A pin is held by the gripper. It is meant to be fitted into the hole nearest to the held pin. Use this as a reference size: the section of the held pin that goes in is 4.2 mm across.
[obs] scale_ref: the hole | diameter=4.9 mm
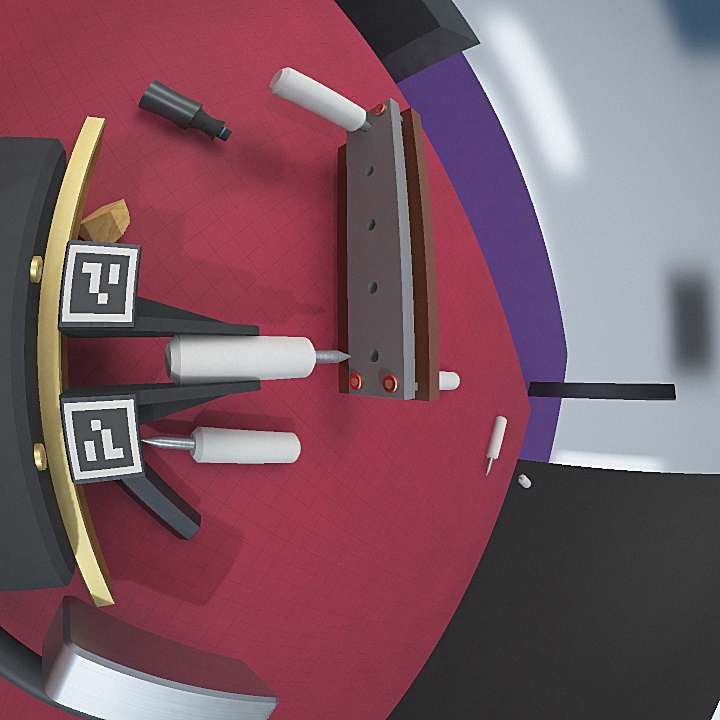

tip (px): (350, 356)
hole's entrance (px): (373, 355)
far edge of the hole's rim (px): (369, 355)
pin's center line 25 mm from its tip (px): (290, 357)
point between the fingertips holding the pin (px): (256, 358)
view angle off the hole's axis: 42°
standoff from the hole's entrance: 10.5 mm
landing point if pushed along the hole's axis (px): (370, 356)
